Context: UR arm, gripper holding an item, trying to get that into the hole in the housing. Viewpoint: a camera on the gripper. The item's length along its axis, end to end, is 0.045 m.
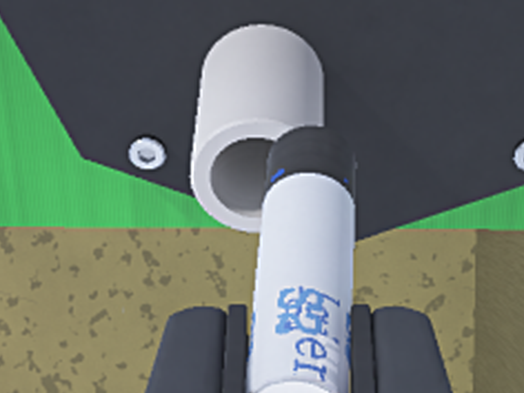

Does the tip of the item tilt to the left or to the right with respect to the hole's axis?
right

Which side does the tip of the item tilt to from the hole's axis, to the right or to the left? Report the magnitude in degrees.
right, 2 degrees
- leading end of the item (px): (312, 160)
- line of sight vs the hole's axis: 32 degrees

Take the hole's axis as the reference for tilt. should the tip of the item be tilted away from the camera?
yes

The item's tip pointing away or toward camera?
toward

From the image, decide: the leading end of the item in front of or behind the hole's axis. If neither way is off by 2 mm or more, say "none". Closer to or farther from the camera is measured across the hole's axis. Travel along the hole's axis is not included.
in front

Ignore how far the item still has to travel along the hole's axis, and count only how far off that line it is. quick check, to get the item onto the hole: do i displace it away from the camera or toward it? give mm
away from the camera, 7 mm
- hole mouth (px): (256, 178)
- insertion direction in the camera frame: [0.01, -0.62, 0.78]
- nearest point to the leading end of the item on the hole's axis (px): (255, 208)
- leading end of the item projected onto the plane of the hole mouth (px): (312, 131)
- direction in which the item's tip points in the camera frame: [0.04, -0.67, 0.74]
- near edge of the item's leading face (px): (313, 125)
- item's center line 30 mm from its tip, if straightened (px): (311, 310)
